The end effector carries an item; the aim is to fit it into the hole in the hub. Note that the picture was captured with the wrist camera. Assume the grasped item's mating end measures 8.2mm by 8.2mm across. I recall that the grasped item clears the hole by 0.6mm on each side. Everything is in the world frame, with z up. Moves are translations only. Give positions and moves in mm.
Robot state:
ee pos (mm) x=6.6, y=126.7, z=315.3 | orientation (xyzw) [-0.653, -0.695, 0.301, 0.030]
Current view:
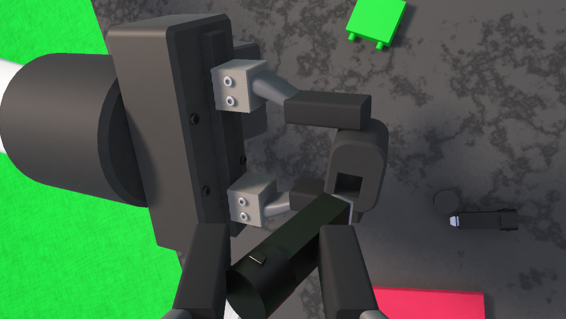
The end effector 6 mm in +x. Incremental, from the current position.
x=6.0, y=0.0, z=0.0
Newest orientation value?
[-0.653, -0.695, 0.301, 0.030]
